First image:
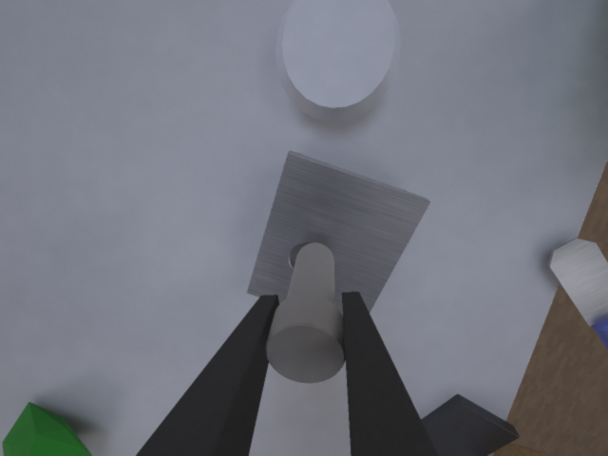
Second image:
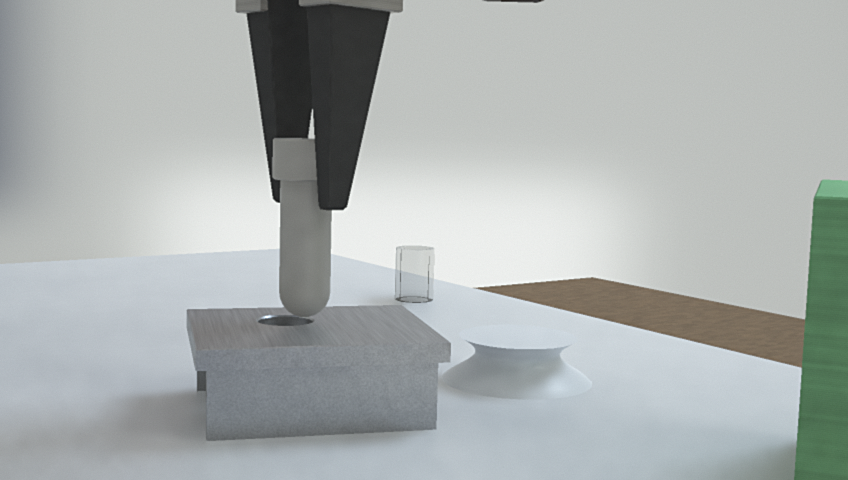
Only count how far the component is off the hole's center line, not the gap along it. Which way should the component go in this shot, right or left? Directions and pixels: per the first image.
It should go left.
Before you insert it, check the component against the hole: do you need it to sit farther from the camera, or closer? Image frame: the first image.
Farther
